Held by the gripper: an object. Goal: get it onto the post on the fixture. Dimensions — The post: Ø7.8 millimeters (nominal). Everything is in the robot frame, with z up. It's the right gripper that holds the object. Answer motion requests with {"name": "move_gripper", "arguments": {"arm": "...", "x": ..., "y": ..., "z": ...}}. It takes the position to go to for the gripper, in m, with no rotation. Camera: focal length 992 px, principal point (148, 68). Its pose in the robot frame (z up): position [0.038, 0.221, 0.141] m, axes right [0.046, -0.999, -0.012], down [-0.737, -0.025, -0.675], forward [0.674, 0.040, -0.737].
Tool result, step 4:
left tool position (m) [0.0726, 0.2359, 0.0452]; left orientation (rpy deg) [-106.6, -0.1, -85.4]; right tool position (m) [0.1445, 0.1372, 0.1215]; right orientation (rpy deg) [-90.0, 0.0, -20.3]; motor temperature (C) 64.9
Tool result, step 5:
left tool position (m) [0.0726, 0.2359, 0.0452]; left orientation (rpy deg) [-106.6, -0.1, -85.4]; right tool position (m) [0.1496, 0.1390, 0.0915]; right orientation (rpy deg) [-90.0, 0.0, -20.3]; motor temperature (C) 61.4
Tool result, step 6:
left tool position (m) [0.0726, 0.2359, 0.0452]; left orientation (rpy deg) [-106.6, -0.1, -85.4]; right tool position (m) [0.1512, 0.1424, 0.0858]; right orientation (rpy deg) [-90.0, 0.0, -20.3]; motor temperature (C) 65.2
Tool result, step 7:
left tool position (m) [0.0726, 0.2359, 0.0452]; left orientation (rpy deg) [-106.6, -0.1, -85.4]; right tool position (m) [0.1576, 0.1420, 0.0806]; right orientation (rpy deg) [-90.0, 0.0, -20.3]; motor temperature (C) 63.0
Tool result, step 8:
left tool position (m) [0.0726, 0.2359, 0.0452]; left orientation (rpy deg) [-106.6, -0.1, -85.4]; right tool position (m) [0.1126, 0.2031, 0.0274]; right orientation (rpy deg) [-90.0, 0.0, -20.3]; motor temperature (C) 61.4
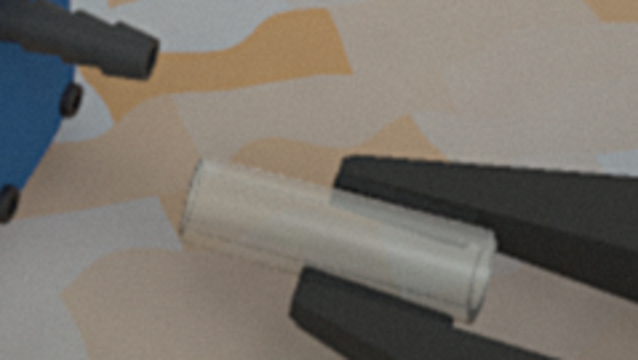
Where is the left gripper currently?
[0.0726, 0.2359, 0.0452]
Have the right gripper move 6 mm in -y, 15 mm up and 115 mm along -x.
{"name": "move_gripper", "arguments": {"arm": "right", "x": -0.0024, "y": 0.1971, "z": 0.0424}}
